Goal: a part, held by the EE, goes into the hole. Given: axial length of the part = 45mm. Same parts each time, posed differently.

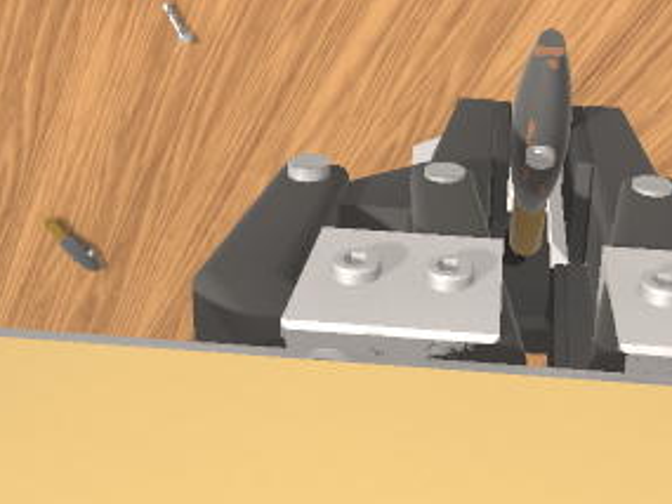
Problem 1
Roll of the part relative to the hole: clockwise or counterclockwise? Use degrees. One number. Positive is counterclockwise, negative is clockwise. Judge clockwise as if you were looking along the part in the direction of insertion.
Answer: -2
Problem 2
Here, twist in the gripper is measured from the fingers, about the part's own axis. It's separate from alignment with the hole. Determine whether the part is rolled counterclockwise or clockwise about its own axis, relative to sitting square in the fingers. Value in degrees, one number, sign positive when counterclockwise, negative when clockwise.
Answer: 0
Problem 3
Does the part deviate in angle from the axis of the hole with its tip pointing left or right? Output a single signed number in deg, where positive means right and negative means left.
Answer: -1
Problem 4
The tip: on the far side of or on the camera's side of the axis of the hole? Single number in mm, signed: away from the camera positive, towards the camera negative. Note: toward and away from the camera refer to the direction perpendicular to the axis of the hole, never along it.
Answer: -4.0
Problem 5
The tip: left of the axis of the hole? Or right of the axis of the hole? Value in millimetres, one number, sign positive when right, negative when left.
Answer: 2.0
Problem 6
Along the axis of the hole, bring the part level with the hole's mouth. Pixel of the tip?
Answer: (521,268)
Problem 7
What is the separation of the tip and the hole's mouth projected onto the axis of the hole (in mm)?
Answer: 10.0

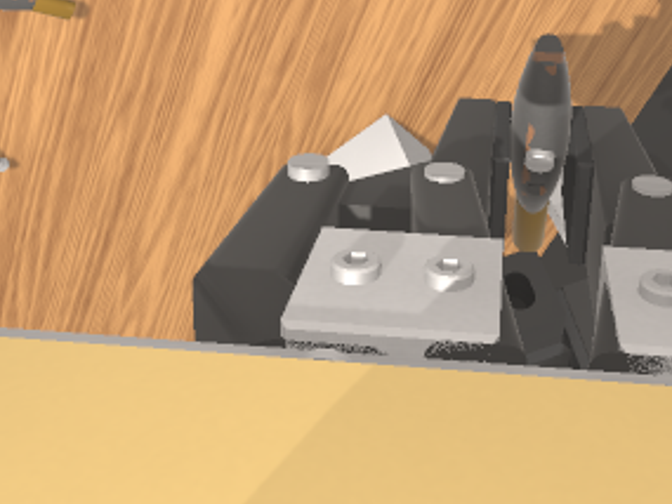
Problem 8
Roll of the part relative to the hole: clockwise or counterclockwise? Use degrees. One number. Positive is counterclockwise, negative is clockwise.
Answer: -24
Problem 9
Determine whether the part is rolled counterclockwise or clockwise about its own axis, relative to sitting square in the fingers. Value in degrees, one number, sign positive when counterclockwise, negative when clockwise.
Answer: 0
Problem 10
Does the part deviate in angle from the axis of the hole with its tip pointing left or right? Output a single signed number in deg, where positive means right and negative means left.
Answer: 0
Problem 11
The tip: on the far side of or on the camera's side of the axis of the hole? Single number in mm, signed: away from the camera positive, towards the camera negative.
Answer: -1.1
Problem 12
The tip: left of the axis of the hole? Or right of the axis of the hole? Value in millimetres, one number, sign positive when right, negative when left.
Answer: 0.6
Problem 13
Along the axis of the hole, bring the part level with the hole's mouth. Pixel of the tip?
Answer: (521,296)
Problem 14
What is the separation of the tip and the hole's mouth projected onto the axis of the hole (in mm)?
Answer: 21.7

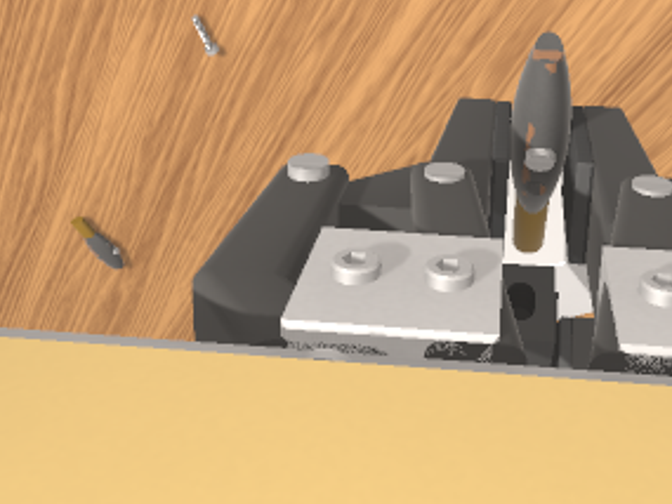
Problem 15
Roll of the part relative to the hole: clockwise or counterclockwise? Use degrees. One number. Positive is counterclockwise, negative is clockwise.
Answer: 0
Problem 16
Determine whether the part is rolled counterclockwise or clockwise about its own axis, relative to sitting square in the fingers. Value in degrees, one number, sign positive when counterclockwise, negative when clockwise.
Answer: 0
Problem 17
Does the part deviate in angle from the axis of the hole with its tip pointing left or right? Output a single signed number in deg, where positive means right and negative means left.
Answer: 0
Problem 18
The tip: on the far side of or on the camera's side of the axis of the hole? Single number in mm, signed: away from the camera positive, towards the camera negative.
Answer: 0.0
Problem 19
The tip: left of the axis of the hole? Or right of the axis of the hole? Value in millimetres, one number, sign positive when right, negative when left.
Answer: 0.0
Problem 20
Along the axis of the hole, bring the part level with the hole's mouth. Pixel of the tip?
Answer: (520,300)
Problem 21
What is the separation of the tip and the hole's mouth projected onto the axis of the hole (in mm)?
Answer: 22.7
